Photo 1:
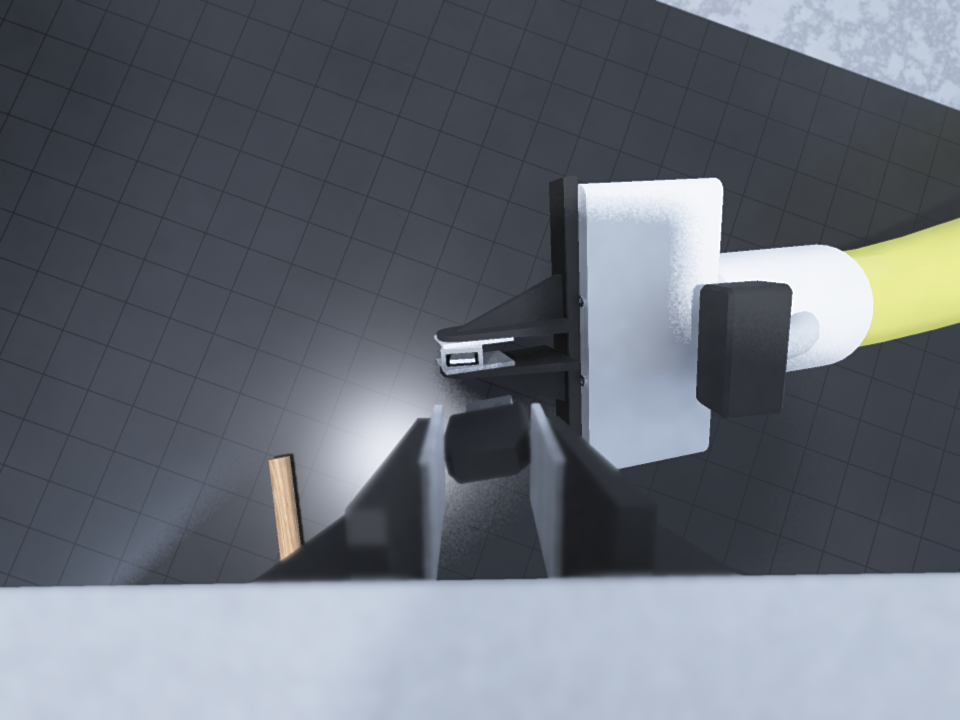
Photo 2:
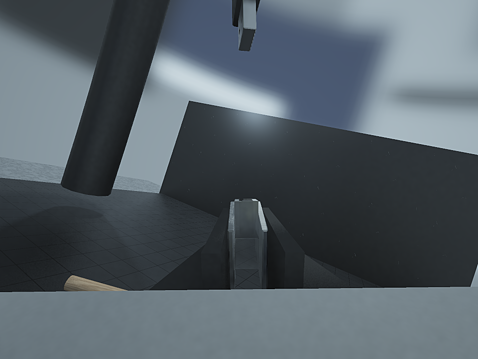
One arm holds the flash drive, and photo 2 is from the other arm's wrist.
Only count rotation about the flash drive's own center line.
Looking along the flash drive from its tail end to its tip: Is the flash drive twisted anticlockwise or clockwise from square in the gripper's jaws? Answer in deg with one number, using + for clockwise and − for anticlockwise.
-12
